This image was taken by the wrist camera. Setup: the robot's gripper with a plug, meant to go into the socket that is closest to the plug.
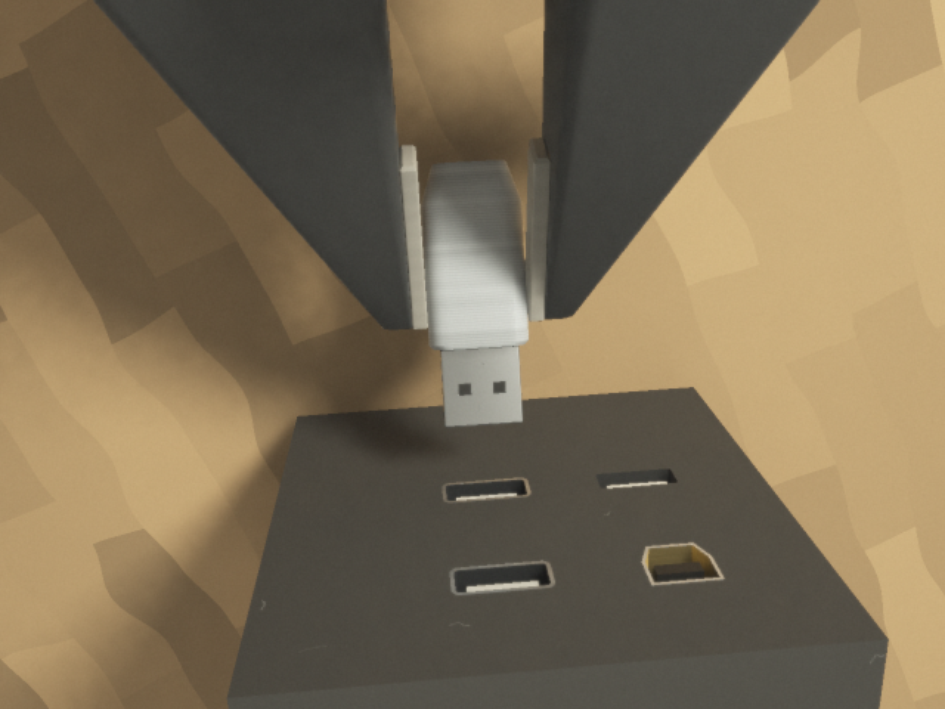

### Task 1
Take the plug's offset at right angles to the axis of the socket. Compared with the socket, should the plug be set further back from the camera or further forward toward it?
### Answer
Further forward
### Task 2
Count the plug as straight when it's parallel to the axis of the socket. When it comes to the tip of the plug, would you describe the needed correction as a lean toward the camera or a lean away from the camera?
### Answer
Away
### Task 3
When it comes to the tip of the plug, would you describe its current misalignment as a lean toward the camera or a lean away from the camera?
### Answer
Toward
